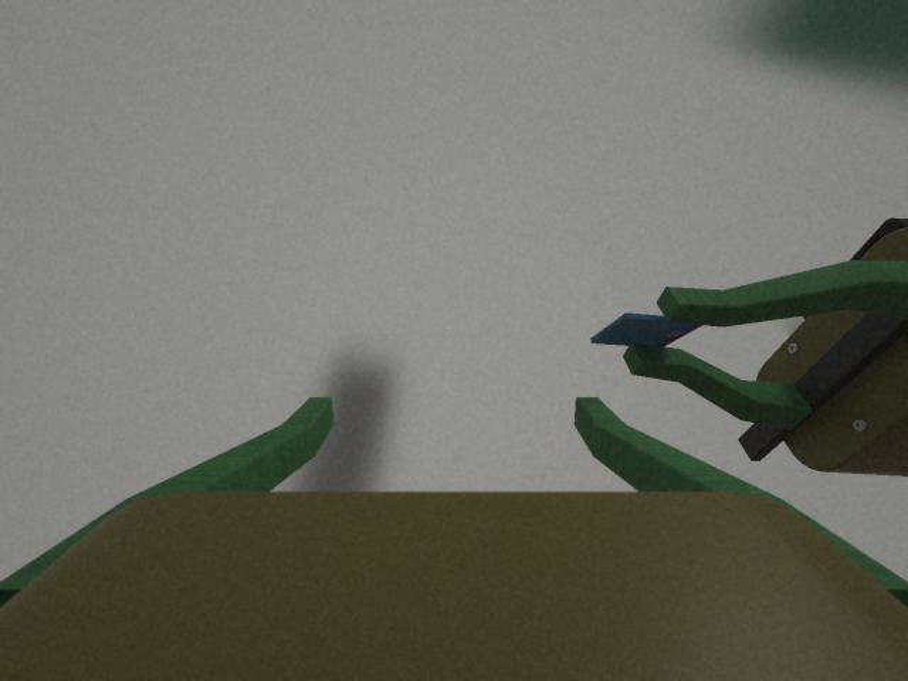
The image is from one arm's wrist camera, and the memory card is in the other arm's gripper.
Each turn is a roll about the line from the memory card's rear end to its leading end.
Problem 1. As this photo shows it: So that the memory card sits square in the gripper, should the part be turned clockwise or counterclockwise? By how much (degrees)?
Counterclockwise, 25°
